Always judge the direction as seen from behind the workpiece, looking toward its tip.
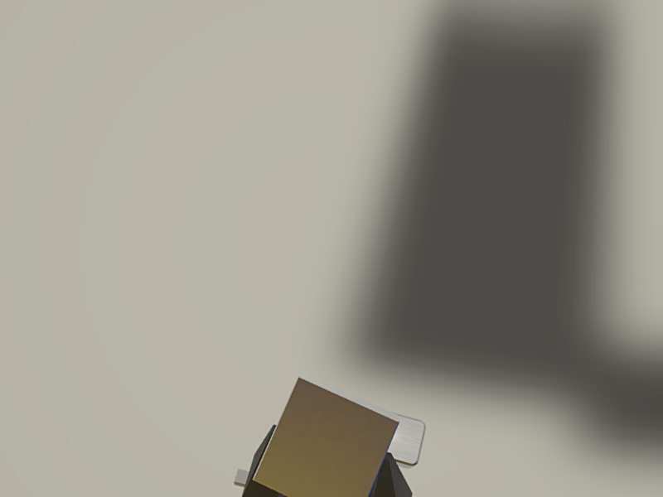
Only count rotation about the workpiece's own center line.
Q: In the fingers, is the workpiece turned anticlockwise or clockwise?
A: Anticlockwise
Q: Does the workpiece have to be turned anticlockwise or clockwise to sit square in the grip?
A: Clockwise
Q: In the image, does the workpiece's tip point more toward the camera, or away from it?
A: Toward
